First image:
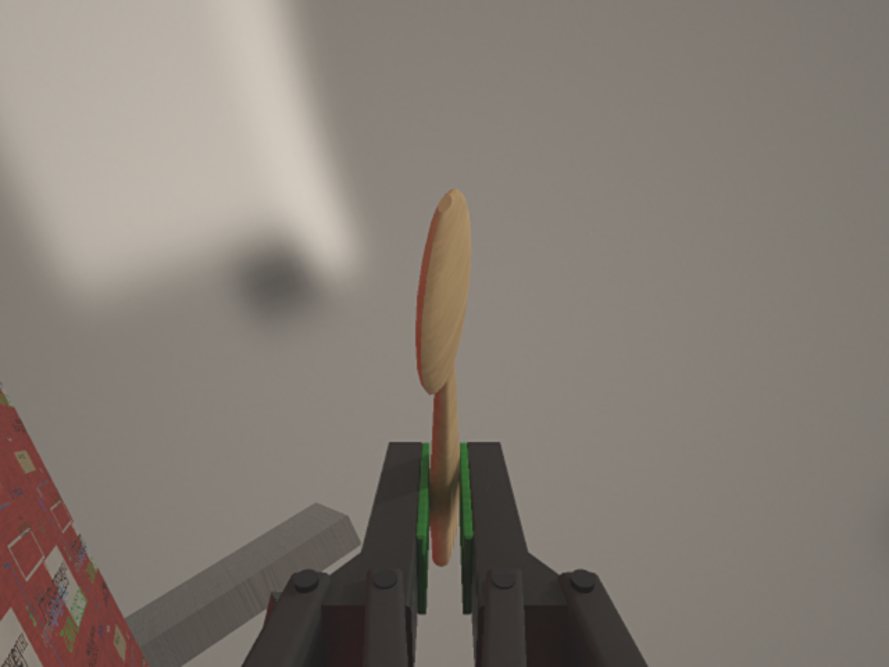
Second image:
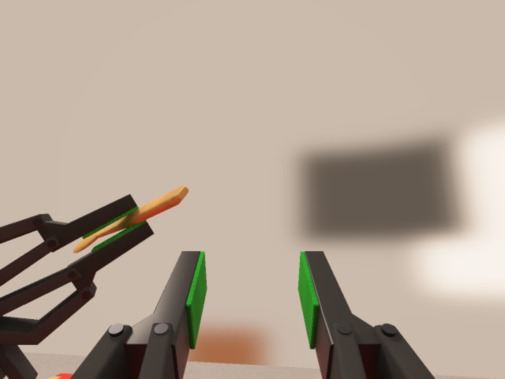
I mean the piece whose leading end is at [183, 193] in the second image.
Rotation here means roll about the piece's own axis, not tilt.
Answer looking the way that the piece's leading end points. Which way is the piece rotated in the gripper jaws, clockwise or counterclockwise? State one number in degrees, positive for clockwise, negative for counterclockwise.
15
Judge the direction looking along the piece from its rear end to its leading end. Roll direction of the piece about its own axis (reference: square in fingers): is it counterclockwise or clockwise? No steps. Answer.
Clockwise
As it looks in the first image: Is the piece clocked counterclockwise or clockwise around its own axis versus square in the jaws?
Clockwise
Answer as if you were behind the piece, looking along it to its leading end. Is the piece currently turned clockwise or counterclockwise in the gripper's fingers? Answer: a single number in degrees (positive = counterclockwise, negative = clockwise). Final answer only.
-15
